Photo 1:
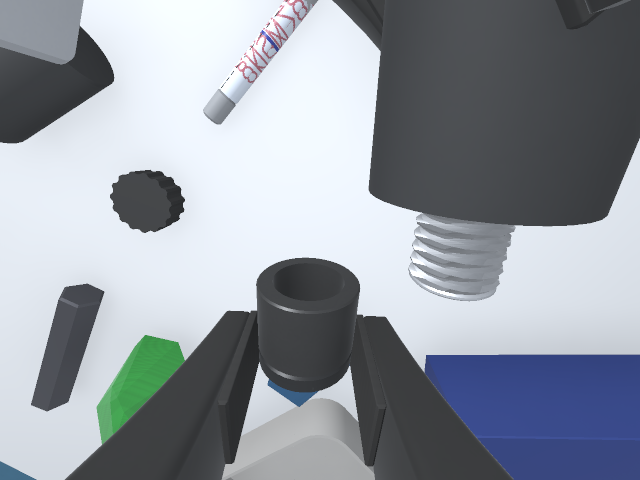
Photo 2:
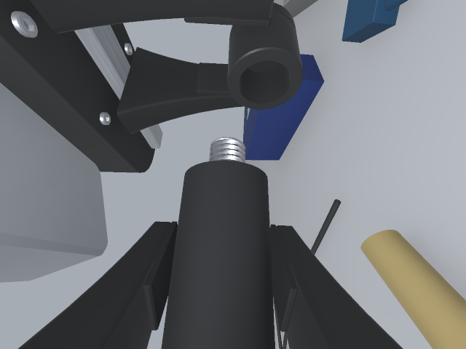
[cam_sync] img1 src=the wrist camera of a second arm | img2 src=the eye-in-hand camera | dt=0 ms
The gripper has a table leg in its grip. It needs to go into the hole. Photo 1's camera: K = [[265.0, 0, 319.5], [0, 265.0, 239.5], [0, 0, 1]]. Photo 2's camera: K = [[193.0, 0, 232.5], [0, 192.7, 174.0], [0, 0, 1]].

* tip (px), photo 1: [449, 279]
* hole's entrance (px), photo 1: [308, 279]
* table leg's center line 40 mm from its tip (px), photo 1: [505, 26]
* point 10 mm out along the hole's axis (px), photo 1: [310, 242]
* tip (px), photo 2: [227, 146]
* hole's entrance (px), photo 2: [264, 84]
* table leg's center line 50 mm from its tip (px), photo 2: [222, 270]
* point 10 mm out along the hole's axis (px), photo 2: [265, 107]
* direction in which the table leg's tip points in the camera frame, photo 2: [0.02, -0.90, 0.44]
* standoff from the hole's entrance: 8 mm
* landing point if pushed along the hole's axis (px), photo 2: [228, 131]
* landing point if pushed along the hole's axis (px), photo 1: [439, 314]
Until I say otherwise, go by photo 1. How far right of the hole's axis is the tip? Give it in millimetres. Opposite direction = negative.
29
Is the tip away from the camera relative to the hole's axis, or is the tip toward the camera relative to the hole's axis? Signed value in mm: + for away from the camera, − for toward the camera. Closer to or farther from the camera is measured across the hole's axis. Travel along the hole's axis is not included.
-4
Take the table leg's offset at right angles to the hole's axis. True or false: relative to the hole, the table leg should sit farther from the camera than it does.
True
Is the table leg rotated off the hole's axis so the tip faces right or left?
right
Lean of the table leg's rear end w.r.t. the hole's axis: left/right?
left
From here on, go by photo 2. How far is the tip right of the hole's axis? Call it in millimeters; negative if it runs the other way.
-14
